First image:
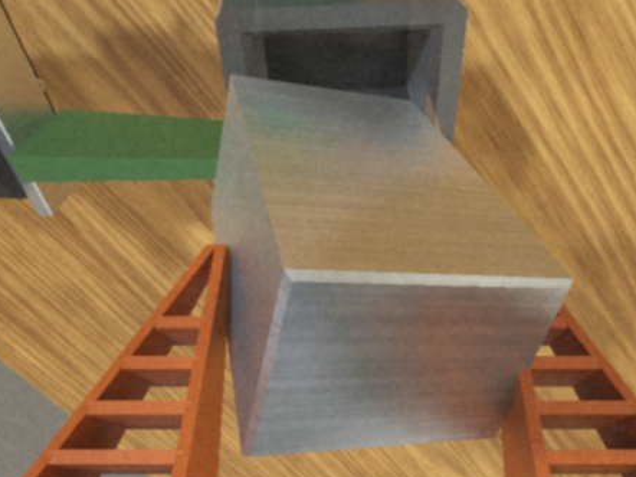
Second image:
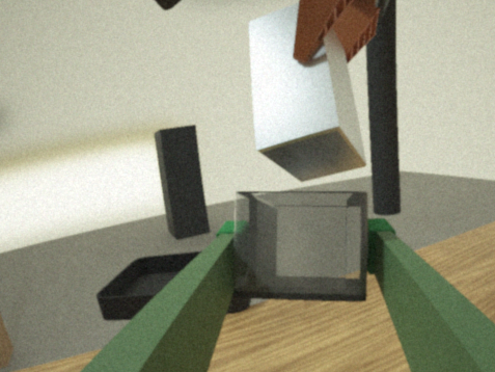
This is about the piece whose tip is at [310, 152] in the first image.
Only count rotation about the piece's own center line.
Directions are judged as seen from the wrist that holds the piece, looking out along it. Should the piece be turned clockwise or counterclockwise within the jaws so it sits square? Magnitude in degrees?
counterclockwise, 14 deg
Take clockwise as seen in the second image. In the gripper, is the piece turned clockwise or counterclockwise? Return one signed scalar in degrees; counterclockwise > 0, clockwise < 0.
14
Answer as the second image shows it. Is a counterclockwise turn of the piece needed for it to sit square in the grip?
no
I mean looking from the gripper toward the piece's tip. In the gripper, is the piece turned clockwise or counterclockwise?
clockwise
